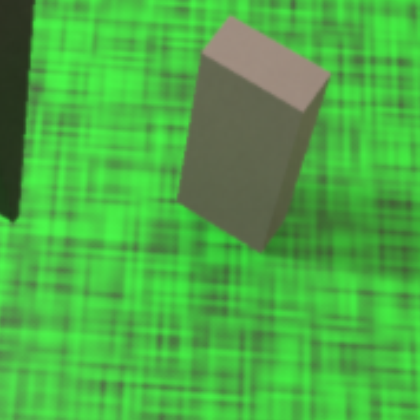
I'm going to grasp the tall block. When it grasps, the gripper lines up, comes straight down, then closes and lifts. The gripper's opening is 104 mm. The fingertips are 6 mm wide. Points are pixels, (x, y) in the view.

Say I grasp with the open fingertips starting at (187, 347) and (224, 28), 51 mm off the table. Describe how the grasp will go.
It's held firmly, and lifts cleanly.
